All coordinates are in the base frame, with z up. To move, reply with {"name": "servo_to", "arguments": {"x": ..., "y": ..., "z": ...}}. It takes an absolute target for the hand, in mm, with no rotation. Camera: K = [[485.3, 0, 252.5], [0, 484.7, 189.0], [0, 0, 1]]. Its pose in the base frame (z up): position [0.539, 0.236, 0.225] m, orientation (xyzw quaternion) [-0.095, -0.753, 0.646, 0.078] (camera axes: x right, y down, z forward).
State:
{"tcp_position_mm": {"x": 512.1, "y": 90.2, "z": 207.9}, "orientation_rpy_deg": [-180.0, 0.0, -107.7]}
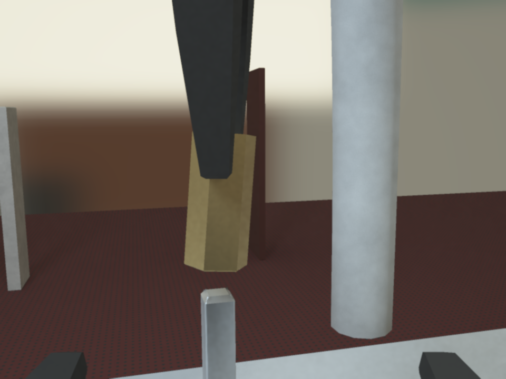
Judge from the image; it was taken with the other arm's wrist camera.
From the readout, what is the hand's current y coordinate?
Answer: 90.2
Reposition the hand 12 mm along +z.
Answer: {"name": "servo_to", "arguments": {"x": 512.1, "y": 90.2, "z": 219.9}}
